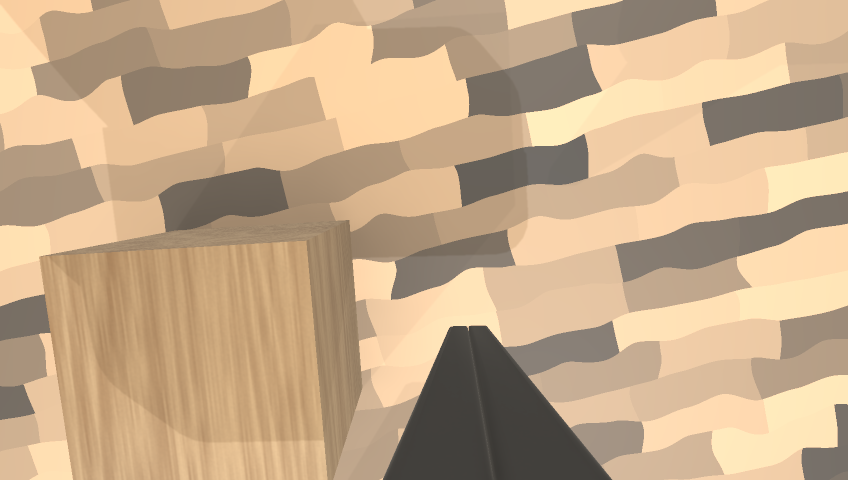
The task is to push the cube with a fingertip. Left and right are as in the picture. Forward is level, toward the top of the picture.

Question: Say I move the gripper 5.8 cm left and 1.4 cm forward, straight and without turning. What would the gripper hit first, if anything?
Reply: The cube
